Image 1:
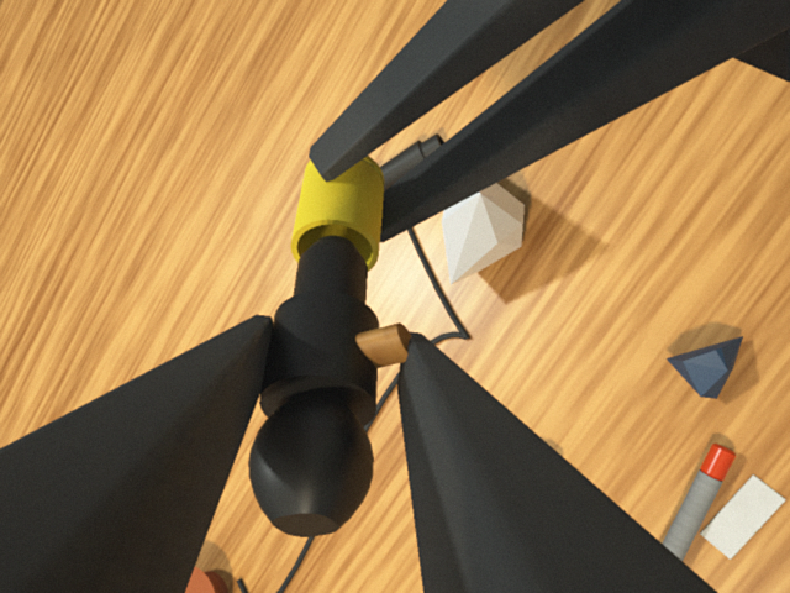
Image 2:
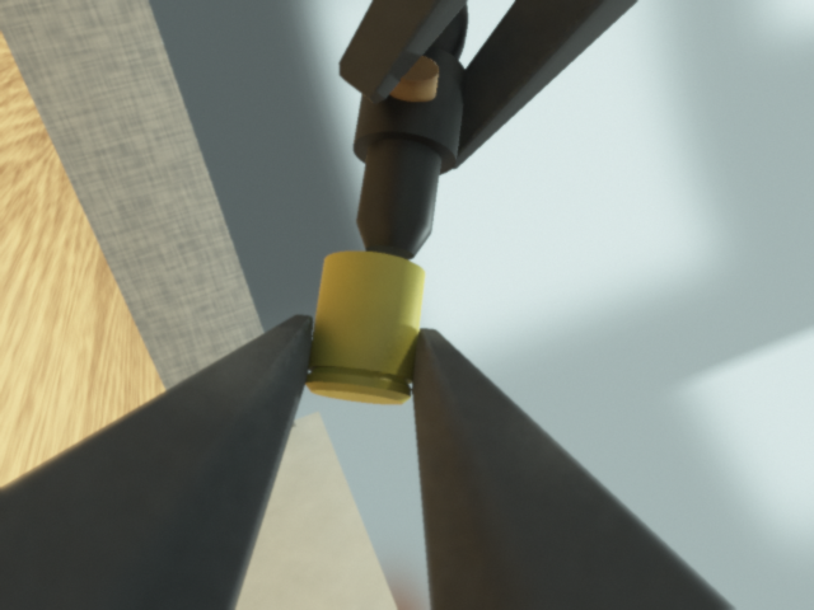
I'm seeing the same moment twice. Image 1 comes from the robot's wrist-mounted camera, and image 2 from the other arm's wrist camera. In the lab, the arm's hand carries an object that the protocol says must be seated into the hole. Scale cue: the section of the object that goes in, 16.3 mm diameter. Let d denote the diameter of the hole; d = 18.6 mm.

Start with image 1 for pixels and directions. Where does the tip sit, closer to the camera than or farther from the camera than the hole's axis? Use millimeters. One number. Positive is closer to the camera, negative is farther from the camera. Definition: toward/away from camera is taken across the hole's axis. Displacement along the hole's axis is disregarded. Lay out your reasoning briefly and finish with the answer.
Image 1: tip at (334, 251), hole at (334, 251)
Image 2: tip at (390, 253), hole at (375, 268)
Let g be the gap along the axis, d the offset away from image 1's camera, and s the offset to the right in image 1
s ≈ 0.0 mm
In image 1 it looks 0.0 mm out along the axis: 0.74 g + 0.67 d = 0.0
In image 2 it looks 3.5 mm out along the axis: 0.96 g - 0.17 d + 0.23 s = 3.5
Solving: g = 3.0 mm, d = -3.4 mm
Final answer: 3.4
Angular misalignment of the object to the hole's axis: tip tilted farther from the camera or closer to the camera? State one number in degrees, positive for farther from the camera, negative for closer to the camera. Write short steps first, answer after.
If it were straight, the object would be seen about 48° from end-on
It's seen about 46° from end-on
Its back end leans 48 - 46 = 2° closer to the camera, so its tip points farther from the camera
Final answer: 2
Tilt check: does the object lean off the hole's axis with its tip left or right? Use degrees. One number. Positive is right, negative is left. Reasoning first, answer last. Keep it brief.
Tip at (334, 251)
50 mm back along its center line: (314, 442)
If it were straight, that would be at (308, 445)
The difference has a component of 5.2 px right
At about 5.35 px/mm, that's 5.2 / 5.35 = 1.0 mm
Its back end leans asin(1.0 / 50) = 1° that way, so its tip points left
Final answer: -1
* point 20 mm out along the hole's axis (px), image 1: (326, 316)
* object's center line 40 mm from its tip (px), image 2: (415, 82)
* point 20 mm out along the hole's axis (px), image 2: (387, 181)
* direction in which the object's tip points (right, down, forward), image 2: [-0.13, 0.97, -0.21]
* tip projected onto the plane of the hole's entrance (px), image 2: (388, 267)
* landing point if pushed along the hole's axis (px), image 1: (336, 241)
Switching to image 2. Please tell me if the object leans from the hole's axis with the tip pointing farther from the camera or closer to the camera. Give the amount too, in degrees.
farther, 2 deg
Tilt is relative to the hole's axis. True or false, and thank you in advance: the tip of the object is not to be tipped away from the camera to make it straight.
True
